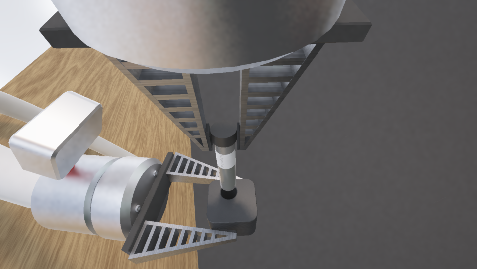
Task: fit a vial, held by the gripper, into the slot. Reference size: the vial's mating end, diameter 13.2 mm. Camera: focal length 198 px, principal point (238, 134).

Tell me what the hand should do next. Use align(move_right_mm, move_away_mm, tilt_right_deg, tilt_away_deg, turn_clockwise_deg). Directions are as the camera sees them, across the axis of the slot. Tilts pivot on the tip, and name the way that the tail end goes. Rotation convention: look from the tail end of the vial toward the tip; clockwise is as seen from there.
align(-0.3, -0.1, 0, 0, 0)
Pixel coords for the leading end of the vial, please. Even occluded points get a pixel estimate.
(228, 184)
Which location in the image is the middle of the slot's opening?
(228, 191)
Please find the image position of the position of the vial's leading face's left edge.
(221, 185)
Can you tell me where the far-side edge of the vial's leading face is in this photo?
(227, 178)
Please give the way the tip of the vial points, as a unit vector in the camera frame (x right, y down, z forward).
[0.01, 0.70, 0.71]
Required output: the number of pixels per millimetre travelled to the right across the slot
1.2
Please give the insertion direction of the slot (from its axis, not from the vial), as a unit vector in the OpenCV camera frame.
[0.01, 0.70, 0.71]
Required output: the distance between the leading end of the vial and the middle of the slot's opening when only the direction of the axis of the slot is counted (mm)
11.7 mm
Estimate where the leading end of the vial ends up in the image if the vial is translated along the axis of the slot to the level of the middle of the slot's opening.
(228, 191)
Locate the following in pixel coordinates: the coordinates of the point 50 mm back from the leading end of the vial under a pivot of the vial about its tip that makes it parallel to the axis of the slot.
(224, 143)
